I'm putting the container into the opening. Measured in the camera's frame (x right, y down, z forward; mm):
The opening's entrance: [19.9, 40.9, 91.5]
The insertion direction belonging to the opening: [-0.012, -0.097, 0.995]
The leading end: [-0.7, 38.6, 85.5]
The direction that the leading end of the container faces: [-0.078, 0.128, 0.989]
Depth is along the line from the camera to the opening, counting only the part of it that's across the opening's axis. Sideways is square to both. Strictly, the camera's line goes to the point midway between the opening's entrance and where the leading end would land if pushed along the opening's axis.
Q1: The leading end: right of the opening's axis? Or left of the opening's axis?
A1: Left
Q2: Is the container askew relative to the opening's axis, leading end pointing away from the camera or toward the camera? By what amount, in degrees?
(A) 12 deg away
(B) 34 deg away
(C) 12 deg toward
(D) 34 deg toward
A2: A
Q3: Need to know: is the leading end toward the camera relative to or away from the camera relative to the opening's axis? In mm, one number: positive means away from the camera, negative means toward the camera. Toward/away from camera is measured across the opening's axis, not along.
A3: -7
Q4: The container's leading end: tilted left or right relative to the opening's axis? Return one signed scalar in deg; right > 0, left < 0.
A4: -6
